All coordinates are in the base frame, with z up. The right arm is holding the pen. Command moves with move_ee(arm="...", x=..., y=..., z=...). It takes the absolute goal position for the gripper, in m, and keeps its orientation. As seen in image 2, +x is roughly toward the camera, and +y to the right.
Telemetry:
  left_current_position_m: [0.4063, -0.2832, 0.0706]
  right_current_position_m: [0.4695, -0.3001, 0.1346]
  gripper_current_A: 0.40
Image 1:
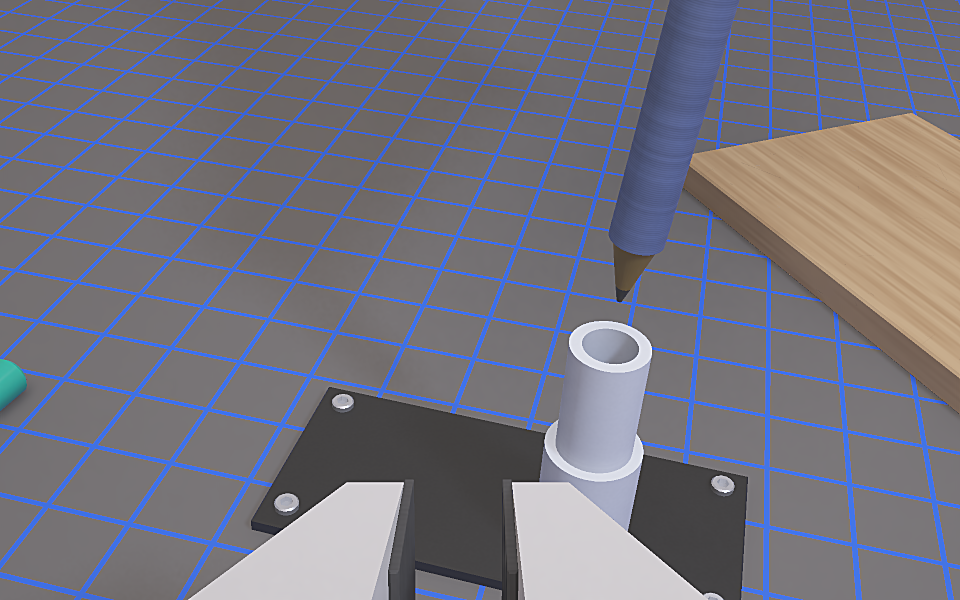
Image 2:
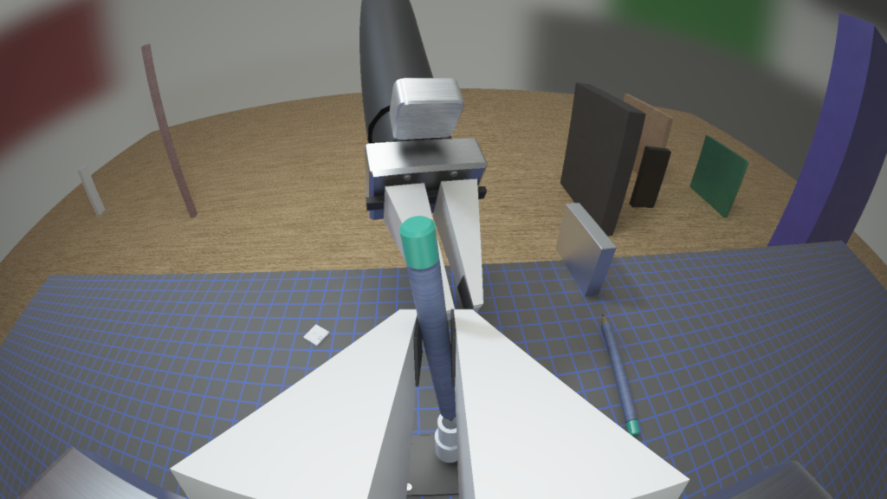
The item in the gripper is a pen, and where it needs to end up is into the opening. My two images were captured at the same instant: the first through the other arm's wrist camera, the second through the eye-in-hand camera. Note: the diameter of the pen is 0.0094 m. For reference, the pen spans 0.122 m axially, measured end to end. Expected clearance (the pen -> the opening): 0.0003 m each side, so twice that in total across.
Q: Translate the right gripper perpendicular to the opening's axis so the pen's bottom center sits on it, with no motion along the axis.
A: move_ee(arm="right", x=0.4666, y=-0.3000, z=0.1346)

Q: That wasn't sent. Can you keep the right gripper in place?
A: move_ee(arm="right", x=0.4695, y=-0.3001, z=0.1346)
